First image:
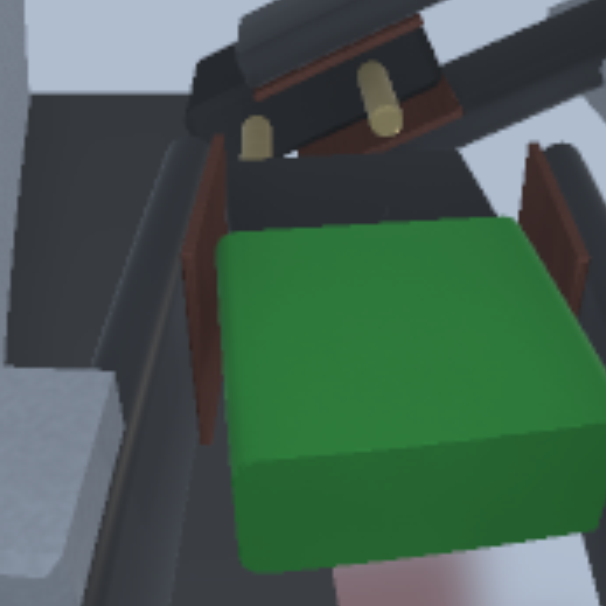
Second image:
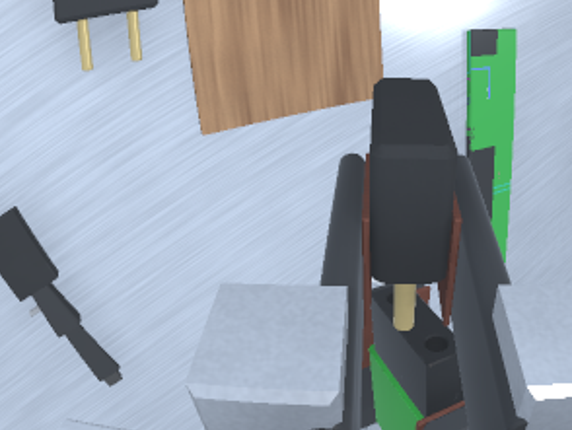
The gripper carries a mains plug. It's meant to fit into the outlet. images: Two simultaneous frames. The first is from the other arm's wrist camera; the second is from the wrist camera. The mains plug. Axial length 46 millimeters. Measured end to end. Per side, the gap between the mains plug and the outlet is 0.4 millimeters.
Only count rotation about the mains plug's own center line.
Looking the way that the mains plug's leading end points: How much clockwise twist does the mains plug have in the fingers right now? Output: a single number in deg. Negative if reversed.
0

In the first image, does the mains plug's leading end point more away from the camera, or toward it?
Toward
